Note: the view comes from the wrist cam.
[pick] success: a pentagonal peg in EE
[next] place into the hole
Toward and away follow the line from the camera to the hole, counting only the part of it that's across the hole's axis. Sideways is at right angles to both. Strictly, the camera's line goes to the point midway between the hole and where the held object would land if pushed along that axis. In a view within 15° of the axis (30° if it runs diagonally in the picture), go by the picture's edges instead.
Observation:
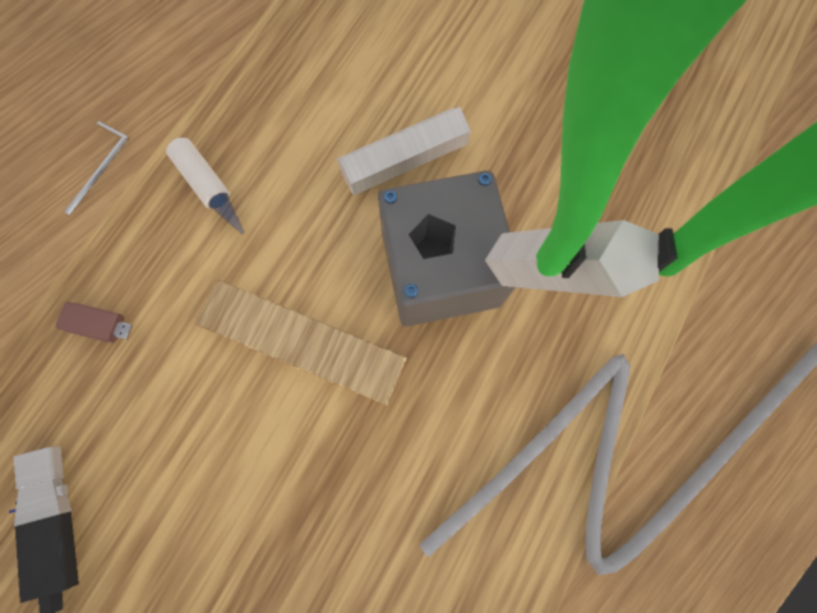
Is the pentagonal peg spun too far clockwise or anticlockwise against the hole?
anticlockwise
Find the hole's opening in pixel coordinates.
[433, 237]
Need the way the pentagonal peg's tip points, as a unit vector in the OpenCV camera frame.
[-0.31, -0.08, 0.95]
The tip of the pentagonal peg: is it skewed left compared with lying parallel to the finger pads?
yes
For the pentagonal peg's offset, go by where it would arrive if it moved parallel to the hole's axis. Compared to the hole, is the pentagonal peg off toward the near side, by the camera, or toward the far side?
Toward the near side, 3 mm.
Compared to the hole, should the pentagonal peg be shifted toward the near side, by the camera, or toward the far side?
Toward the far side, 3 mm.
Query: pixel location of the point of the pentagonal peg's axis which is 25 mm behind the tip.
[543, 259]
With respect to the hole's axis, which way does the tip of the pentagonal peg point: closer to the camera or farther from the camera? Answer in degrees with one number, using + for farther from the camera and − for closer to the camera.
12
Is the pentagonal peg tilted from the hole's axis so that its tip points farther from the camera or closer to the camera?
farther
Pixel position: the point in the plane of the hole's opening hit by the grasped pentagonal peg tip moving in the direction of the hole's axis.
[504, 268]
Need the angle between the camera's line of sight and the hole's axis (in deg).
22
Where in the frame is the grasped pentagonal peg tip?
[509, 259]
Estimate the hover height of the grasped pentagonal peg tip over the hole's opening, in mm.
12
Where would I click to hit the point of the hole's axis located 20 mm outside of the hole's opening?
[436, 218]
